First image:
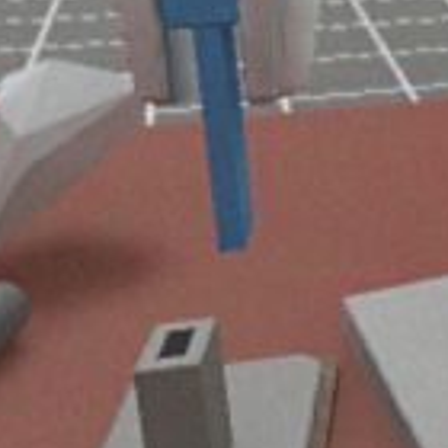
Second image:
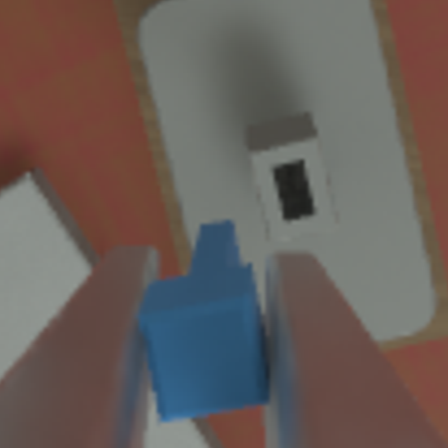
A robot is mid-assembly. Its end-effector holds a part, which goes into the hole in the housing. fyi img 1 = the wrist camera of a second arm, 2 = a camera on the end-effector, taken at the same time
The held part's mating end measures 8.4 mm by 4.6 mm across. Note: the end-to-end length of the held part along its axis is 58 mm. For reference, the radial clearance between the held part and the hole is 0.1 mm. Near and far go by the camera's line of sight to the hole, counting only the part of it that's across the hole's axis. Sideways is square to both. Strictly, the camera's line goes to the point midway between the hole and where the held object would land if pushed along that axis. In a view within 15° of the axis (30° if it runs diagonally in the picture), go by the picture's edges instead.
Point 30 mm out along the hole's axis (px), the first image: (154, 178)
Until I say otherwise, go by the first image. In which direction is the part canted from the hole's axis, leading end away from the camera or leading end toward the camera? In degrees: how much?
Away, 2 deg
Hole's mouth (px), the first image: (176, 343)
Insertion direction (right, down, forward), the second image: [-0.01, -0.17, 0.99]
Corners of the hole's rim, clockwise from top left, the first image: (168, 331), (196, 327), (185, 355), (155, 359)
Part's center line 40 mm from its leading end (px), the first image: (212, 17)
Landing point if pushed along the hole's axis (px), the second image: (222, 226)
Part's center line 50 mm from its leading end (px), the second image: (207, 342)
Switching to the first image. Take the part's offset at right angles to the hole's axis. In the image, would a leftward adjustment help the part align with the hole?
Yes
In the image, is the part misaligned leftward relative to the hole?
No
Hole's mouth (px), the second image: (293, 190)
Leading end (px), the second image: (222, 251)
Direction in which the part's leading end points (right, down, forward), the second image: [0.02, -0.14, 0.99]
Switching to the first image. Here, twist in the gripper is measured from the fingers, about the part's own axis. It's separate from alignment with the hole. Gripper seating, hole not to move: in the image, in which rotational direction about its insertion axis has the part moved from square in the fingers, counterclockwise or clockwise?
Counterclockwise
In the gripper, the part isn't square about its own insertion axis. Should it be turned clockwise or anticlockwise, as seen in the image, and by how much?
clockwise, 14°
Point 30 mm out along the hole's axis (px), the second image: (303, 234)
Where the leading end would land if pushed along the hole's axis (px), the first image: (247, 325)
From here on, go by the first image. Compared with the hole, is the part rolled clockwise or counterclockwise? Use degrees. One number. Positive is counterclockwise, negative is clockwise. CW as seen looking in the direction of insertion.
-2
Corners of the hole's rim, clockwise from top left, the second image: (271, 166), (303, 159), (316, 215), (284, 222)
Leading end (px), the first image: (236, 239)
